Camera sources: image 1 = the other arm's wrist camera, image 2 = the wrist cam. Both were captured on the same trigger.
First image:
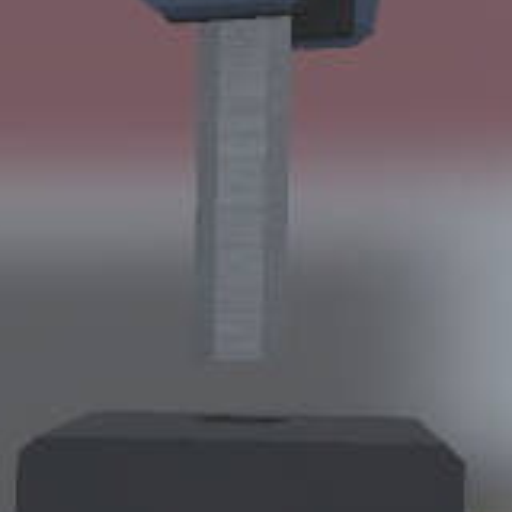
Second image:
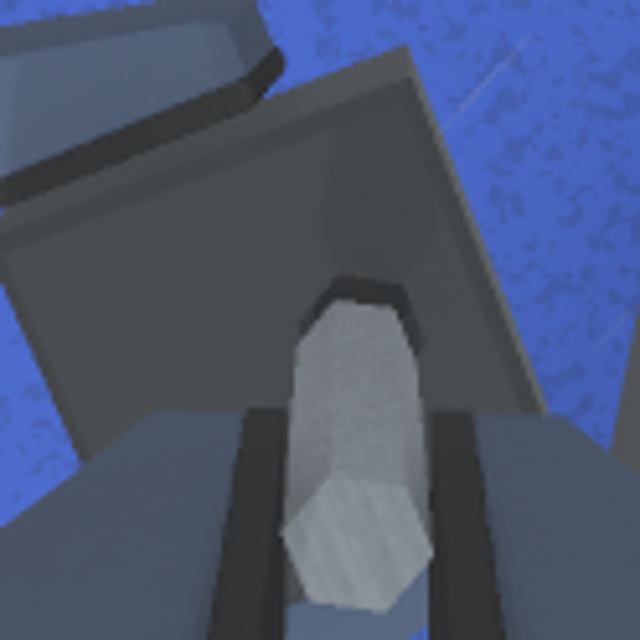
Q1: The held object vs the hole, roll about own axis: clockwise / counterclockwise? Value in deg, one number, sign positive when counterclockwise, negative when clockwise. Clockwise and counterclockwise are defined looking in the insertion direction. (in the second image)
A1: 0.0
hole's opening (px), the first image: [240, 420]
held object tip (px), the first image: [239, 358]
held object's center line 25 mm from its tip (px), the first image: [244, 62]
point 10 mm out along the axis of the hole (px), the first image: [242, 302]
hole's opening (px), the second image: [361, 334]
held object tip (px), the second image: [356, 354]
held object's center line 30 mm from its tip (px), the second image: [357, 510]
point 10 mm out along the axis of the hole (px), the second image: [361, 376]
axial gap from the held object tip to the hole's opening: 5.3 mm
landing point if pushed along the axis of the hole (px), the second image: [357, 332]
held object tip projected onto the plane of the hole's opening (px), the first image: [238, 420]
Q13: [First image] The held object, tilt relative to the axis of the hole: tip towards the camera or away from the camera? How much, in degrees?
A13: towards, 0.3 deg
